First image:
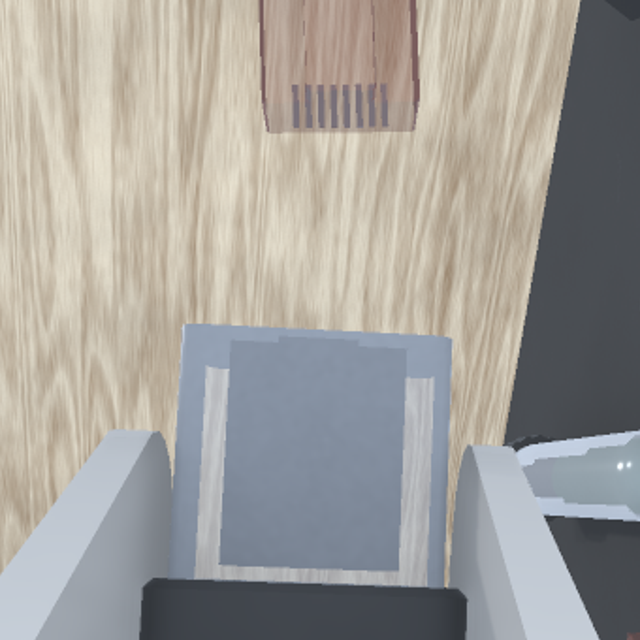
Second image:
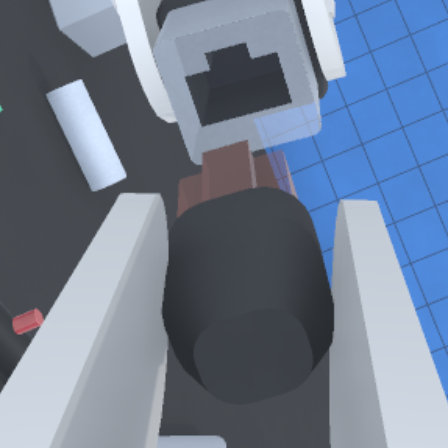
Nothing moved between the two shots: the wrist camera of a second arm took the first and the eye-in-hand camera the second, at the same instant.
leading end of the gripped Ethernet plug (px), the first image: (341, 118)
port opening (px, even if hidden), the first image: (320, 353)
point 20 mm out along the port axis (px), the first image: (332, 79)
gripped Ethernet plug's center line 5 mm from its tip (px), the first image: (339, 54)
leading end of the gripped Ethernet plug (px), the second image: (239, 190)
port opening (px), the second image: (238, 89)
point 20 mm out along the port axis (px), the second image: (231, 149)
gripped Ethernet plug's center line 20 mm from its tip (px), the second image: (247, 274)
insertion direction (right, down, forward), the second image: [-0.04, -0.43, 0.90]
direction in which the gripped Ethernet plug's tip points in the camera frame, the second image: [-0.11, -0.41, 0.91]
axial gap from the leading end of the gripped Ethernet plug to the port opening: 19.2 mm
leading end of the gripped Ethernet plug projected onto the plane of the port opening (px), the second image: (246, 128)
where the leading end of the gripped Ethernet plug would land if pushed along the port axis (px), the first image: (330, 366)

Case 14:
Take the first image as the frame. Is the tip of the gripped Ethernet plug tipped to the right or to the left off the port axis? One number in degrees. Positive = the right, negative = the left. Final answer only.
4

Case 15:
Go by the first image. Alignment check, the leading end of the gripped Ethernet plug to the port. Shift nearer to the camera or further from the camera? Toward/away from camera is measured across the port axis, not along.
nearer

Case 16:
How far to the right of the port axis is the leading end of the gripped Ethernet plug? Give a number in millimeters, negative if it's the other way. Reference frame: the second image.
1.4

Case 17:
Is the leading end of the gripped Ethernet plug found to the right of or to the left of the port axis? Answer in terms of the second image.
right
